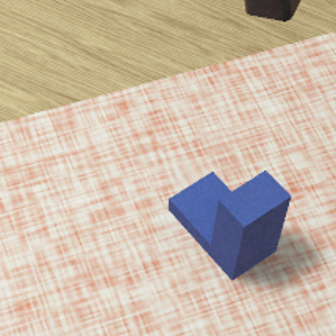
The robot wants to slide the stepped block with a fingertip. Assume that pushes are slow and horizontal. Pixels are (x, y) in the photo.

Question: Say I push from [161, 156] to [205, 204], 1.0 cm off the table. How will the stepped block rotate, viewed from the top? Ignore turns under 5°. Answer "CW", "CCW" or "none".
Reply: none
